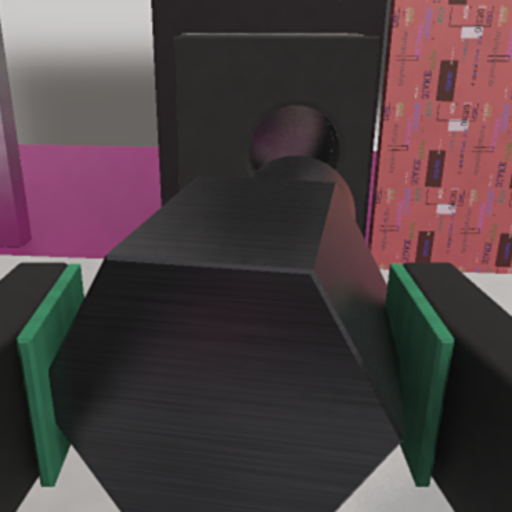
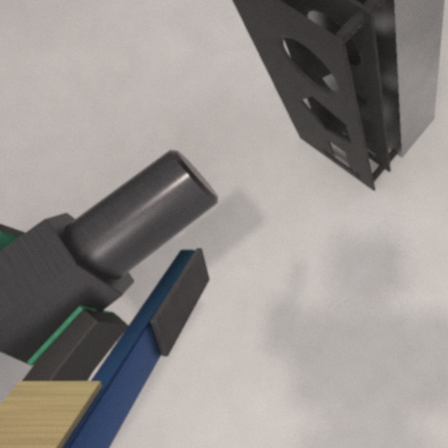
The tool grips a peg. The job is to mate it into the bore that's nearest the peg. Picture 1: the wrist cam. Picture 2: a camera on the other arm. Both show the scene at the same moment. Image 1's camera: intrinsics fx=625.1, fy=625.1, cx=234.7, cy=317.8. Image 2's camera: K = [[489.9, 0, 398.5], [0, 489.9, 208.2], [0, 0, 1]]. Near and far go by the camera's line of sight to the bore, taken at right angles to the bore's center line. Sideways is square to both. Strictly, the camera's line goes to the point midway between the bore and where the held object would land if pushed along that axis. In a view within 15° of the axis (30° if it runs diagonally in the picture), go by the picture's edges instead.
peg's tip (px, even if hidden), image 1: [296, 212]
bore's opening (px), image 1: [294, 153]
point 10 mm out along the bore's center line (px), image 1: [296, 158]
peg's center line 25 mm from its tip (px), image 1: [284, 240]
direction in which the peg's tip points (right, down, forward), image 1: [0.20, -0.42, 0.89]
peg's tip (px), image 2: [198, 174]
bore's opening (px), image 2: [308, 67]
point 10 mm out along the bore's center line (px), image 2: [295, 81]
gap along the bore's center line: 74 mm
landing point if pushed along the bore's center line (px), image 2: [301, 64]
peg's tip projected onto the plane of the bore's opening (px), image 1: [279, 160]
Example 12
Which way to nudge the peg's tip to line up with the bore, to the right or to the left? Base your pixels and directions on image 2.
right
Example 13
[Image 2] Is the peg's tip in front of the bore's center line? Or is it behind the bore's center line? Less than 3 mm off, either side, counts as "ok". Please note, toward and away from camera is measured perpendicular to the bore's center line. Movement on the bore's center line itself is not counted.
behind
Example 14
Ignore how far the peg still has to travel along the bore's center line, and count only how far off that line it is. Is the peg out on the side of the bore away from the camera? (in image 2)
Yes
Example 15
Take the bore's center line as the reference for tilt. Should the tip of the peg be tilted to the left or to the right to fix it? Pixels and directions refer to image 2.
The tip should be tilted to the left.
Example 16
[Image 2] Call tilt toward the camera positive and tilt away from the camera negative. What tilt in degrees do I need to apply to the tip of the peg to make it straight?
-6°
